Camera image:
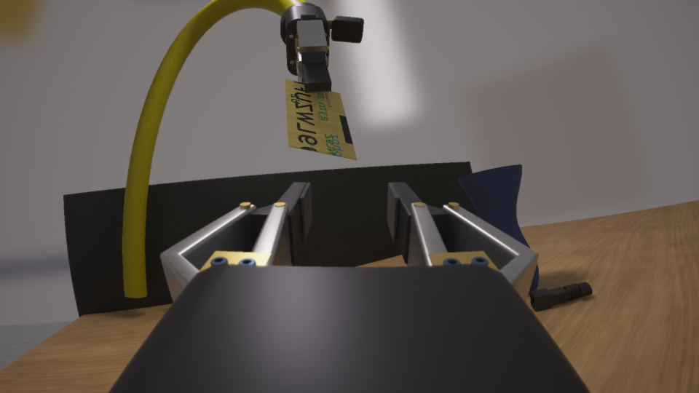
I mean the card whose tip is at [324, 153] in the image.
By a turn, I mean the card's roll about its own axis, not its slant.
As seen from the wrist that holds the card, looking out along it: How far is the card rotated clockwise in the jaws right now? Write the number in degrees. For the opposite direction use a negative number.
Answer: -22
